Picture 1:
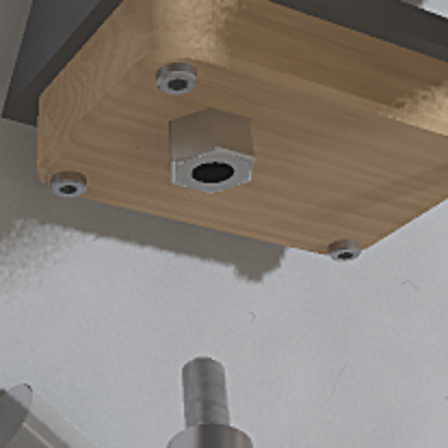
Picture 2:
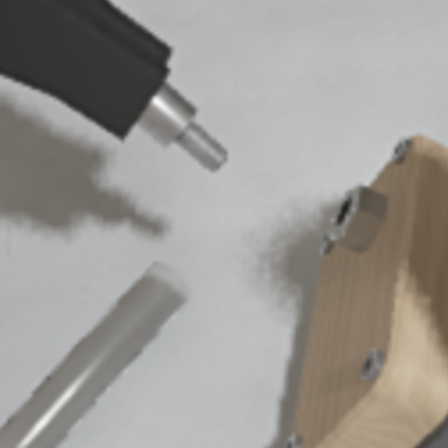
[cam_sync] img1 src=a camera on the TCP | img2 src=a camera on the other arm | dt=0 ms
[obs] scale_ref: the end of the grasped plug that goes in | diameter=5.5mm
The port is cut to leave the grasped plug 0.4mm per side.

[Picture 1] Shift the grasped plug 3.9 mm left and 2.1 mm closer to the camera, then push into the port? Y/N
No. That move goes the wrong way. Tilt the grasped plug's rear end 15.7 degrees farther from the camera, pivoting on its tip. Shift the grasped plug 3.9 mm right and 2.1 mm closer to the camera. Then push it straight in.
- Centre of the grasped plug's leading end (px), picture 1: (202, 365)
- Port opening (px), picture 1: (212, 172)
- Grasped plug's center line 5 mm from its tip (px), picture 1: (205, 402)
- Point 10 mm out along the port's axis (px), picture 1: (219, 238)
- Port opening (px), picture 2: (344, 211)
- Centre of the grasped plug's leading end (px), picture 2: (222, 163)
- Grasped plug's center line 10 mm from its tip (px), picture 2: (184, 131)
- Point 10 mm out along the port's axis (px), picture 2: (299, 191)
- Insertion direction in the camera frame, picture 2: [0.83, 0.37, 0.41]
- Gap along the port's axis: 26.0 mm
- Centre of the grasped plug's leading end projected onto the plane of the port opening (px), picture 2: (336, 216)
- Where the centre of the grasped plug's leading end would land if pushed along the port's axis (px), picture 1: (186, 181)
